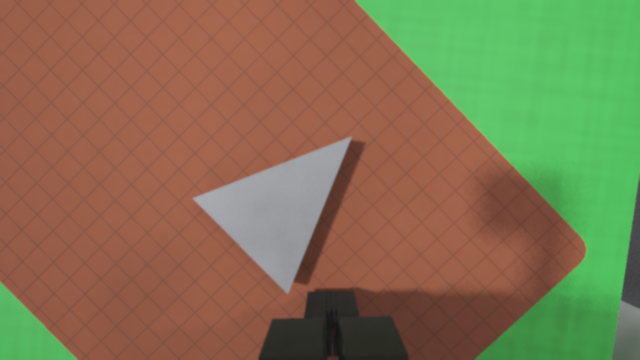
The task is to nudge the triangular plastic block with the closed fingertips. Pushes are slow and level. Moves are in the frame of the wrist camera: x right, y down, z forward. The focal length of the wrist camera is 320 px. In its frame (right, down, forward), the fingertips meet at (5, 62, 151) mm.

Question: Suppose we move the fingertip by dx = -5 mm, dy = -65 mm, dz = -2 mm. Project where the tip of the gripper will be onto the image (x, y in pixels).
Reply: (319, 173)

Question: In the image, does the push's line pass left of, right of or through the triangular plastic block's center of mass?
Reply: Right of it

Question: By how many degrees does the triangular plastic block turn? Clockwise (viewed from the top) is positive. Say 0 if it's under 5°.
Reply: -19
